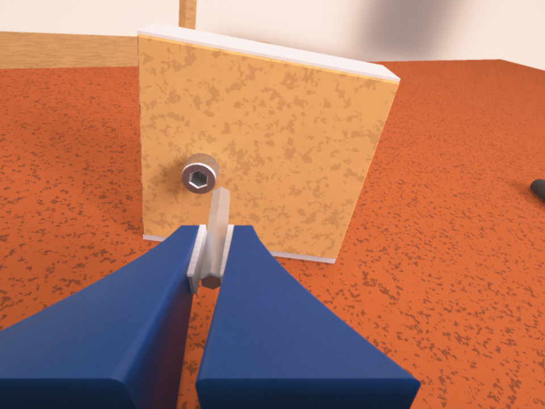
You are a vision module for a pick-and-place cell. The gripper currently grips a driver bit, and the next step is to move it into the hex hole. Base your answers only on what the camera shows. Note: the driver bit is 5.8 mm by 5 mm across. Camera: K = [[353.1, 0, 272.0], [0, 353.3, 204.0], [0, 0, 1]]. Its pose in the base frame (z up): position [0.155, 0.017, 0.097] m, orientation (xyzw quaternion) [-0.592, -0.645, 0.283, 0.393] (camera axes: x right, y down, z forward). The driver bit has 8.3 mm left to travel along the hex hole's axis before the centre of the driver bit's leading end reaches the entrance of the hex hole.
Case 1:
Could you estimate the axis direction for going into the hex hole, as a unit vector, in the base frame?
[-1.00, 0.00, 0.00]
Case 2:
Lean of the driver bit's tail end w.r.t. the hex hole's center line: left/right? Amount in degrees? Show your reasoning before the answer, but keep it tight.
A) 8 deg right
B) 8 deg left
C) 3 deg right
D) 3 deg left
Tip at [221, 193]
30 mm back along its center line: [213, 263]
If it were straight, that would be at [207, 258]
The difference has a component of 7.6 px right
At about 4.18 px/mm, that's 7.6 / 4.18 = 1.8 mm
Its tail end leans asin(1.8 / 30) = 3° that way, so its tip points left
Answer: C
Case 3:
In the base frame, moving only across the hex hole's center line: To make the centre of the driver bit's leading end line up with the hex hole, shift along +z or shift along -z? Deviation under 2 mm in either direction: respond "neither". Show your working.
Move right ≈ -8.2 mm, along [0.00, 0.99, -0.16]
Move to the far side ≈ 2.3 mm, along [0.00, -0.16, -0.99]
z: -8.2 × -0.16 + 2.3 × -0.99 = -1.0 mm
Answer: neither
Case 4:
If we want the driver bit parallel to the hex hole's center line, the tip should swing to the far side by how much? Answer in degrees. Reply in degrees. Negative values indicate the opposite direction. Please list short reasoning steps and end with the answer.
If it were straight, the driver bit would be seen about 32° from end-on
It's seen about 34° from end-on
Its tail end leans 34 - 32 = 2° to the far side, so its tip points to the near side
Answer: 2
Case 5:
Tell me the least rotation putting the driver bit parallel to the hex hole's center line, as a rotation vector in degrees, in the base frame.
[0, -3, -3]
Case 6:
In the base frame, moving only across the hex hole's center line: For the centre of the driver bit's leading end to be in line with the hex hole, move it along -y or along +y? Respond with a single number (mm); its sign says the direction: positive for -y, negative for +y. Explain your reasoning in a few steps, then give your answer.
Move right ≈ -8.2 mm, along [0.00, 0.99, -0.16]
Move to the far side ≈ 2.3 mm, along [0.00, -0.16, -0.99]
y: -8.2 × 0.99 + 2.3 × -0.16 = -8.5 mm
Answer: 8.5
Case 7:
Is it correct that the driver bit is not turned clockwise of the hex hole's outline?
Yes
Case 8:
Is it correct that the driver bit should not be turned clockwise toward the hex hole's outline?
No
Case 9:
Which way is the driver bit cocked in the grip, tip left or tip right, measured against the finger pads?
left
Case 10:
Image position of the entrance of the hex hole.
[198, 179]
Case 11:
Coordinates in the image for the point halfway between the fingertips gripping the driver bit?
[218, 233]
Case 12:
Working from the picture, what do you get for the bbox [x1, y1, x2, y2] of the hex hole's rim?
[190, 171, 206, 187]
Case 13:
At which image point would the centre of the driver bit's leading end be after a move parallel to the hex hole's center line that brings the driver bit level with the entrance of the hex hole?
[224, 180]
